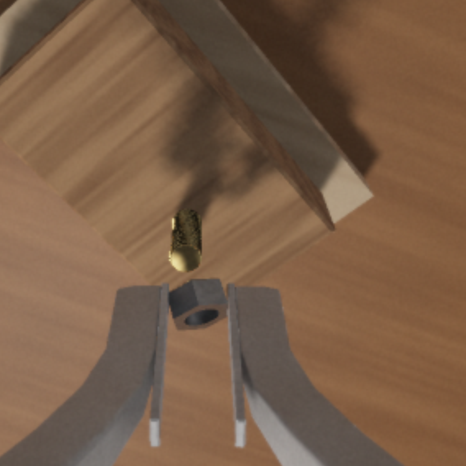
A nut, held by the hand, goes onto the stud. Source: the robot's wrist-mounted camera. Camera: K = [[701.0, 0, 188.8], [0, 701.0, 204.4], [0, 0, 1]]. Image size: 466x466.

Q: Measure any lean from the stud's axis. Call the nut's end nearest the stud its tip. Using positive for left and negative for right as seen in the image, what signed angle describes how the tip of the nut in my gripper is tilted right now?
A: 16°
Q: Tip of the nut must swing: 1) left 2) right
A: 2
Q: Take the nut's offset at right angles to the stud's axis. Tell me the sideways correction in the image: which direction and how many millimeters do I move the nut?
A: Left, 1.7 mm
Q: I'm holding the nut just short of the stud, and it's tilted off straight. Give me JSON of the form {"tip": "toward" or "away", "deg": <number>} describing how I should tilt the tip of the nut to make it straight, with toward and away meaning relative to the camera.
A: {"tip": "away", "deg": 32}
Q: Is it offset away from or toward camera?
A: Away
